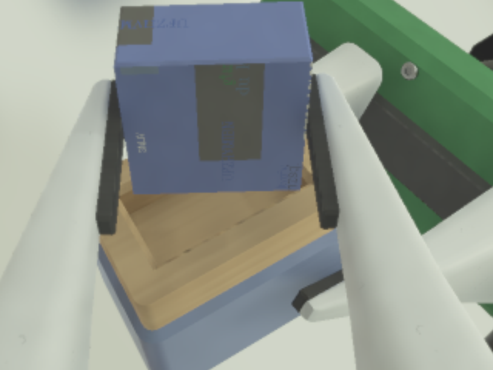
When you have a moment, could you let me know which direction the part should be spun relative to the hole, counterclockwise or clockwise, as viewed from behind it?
Counterclockwise

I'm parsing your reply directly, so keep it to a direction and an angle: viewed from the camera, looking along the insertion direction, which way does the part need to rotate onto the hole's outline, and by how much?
counterclockwise 28°

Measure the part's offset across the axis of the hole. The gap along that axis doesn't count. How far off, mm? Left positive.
-1.3 mm

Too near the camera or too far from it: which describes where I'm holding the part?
Too near the camera.

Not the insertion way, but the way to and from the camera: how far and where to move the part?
2.6 mm farther from the camera

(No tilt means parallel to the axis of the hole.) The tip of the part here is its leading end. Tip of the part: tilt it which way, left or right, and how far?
4° to the right
